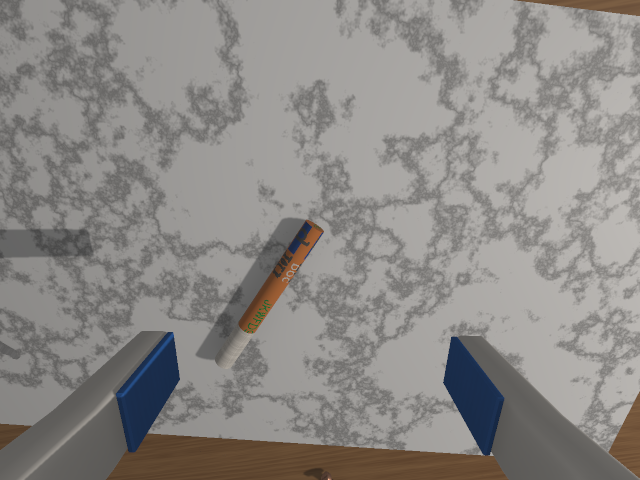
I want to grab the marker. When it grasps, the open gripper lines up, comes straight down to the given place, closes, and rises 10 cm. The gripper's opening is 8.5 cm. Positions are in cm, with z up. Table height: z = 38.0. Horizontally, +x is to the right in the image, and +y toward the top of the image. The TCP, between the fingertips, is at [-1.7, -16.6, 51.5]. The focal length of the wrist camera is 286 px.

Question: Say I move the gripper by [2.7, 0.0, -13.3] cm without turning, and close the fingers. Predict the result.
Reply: A finger hits the marker on the way in.

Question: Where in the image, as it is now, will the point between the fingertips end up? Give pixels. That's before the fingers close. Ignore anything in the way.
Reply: [350, 238]
